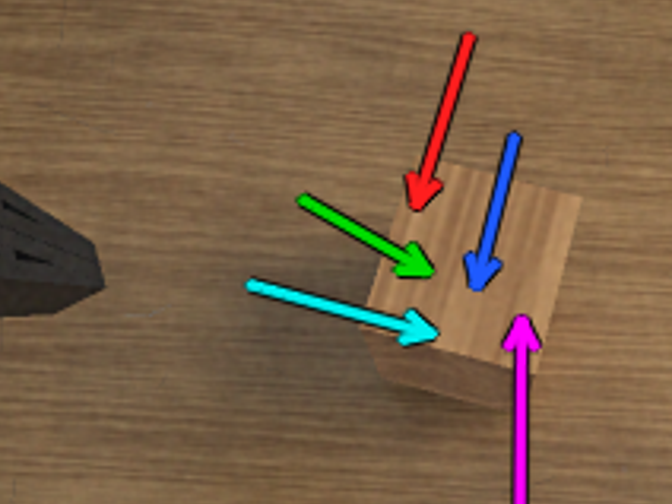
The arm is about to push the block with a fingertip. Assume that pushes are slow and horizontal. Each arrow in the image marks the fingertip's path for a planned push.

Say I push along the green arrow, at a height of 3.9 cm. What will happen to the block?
It slides along with almost no turn.
